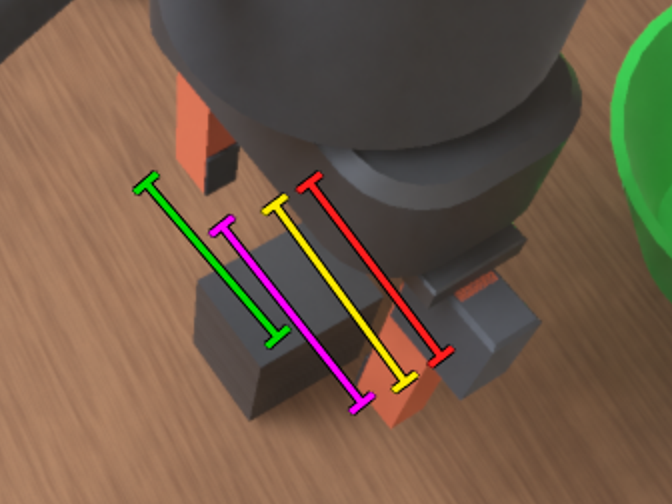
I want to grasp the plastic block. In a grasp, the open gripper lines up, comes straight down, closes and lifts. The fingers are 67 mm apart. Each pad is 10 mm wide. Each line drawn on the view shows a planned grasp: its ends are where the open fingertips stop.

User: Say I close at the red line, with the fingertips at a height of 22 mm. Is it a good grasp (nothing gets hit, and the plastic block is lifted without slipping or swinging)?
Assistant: No.
